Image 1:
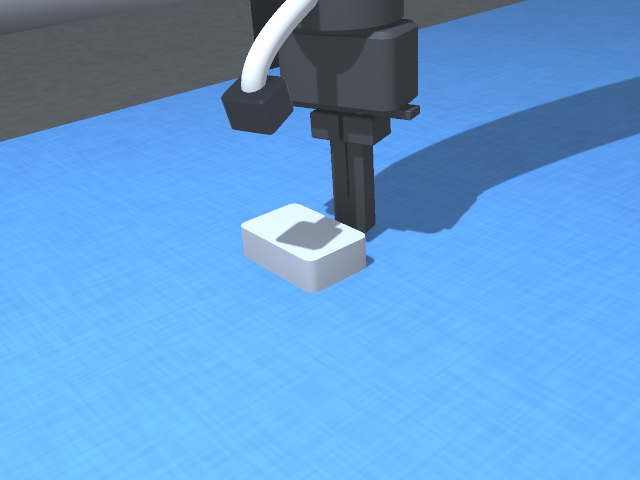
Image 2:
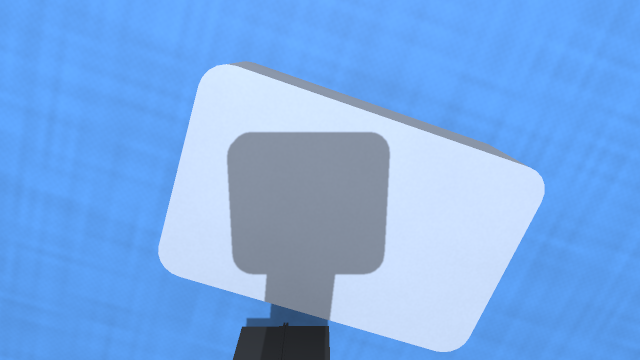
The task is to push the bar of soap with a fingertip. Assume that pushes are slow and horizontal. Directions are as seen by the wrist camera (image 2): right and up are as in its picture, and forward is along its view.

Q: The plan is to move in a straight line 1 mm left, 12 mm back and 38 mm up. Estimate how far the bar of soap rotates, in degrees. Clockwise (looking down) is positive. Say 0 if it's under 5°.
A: 11
